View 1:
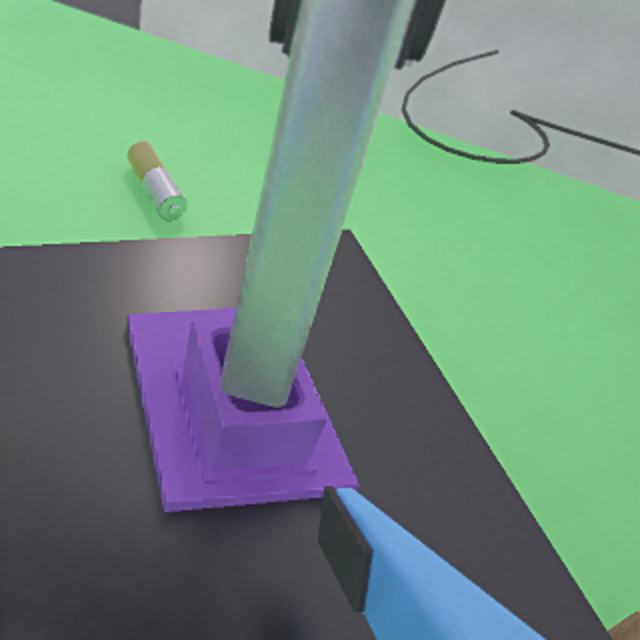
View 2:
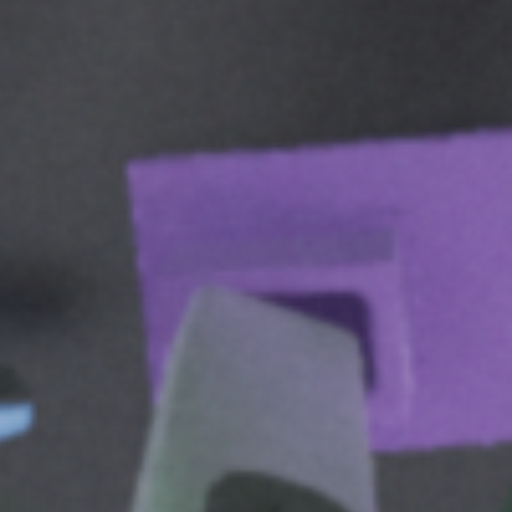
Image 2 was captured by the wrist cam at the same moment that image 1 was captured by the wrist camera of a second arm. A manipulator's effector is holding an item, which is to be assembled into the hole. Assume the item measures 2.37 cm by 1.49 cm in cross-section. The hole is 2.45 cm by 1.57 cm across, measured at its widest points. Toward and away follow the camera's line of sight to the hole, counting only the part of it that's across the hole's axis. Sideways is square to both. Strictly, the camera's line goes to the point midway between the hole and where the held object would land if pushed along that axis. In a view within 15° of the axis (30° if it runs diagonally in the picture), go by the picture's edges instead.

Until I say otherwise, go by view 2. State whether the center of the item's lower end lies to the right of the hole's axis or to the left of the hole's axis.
left
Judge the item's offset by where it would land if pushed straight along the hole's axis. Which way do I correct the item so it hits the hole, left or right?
right
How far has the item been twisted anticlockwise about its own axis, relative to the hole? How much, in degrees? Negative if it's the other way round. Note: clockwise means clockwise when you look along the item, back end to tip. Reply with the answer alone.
-26
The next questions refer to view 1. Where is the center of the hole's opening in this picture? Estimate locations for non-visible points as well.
(255,366)
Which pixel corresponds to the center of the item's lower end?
(259,364)
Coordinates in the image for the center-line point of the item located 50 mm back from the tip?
(311,167)
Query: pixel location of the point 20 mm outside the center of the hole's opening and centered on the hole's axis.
(273,305)
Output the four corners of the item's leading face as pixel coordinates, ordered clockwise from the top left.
(236,325), (297,340), (285,409), (217,391)
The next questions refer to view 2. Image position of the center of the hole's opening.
(282,351)
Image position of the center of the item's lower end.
(263,357)
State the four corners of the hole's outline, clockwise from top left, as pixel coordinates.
(186,302), (367,290), (377,399), (198,410)
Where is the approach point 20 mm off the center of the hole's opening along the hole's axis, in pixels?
(268,400)
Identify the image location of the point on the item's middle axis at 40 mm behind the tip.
(255,465)
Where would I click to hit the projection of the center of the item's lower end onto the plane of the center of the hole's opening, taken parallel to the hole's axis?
(265,350)
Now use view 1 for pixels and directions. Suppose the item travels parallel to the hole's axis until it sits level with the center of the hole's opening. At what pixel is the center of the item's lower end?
(256,373)
